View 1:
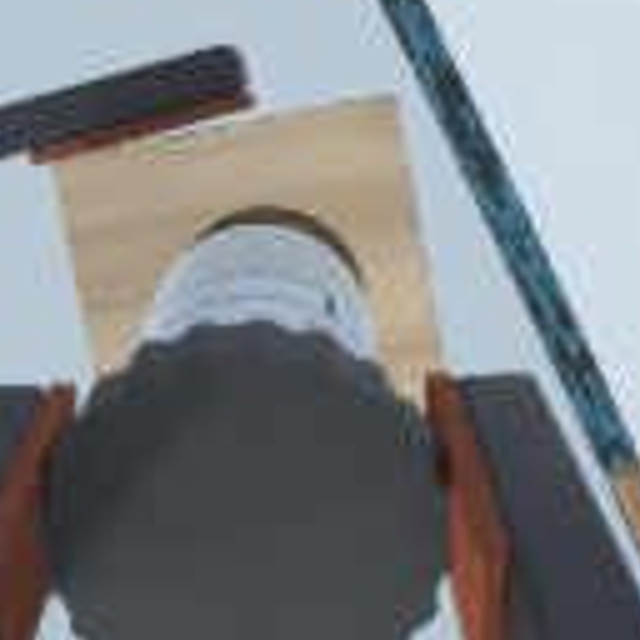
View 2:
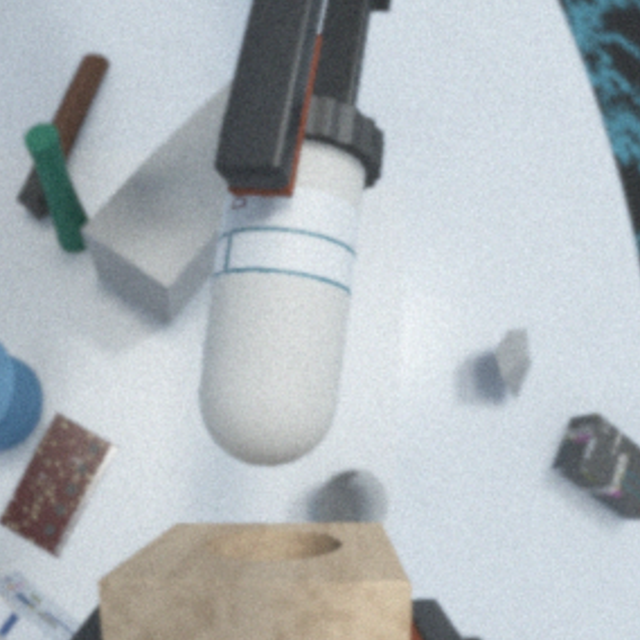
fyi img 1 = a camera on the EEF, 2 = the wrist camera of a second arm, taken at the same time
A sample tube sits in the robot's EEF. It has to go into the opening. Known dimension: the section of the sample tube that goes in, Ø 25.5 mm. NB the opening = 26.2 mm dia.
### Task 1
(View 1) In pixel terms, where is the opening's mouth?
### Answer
(268, 302)
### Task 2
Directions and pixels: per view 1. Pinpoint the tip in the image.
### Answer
(262, 304)
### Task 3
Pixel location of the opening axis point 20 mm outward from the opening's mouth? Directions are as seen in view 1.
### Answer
(259, 328)
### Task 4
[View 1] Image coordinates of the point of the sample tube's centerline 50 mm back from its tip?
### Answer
(251, 464)
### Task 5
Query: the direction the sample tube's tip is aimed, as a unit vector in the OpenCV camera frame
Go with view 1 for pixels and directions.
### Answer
[-0.02, -0.18, 0.98]
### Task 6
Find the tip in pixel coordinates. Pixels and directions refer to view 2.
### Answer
(260, 465)
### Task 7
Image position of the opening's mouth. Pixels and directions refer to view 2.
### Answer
(272, 543)
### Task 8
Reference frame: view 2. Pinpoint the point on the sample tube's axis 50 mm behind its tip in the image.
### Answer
(292, 205)
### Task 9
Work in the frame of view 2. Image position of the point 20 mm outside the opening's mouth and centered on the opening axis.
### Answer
(270, 436)
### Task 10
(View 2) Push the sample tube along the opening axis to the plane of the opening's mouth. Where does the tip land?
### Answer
(261, 543)
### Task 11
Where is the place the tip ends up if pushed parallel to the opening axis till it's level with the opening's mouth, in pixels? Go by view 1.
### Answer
(268, 287)
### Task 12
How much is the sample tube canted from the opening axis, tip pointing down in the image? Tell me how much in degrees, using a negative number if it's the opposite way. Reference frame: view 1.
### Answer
-7
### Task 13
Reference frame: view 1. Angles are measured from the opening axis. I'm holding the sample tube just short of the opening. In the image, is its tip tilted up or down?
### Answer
Up
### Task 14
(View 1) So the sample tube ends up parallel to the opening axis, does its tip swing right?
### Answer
Yes
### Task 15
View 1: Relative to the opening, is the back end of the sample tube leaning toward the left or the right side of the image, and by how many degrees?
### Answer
Toward the right side, 2 degrees
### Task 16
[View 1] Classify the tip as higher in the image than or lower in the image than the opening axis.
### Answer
Higher
